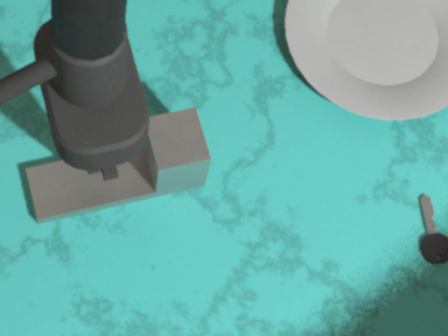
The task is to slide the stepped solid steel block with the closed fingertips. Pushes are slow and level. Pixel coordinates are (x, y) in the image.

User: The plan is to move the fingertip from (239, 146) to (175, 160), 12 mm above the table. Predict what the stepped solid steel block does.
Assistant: It slides along with almost no turn.
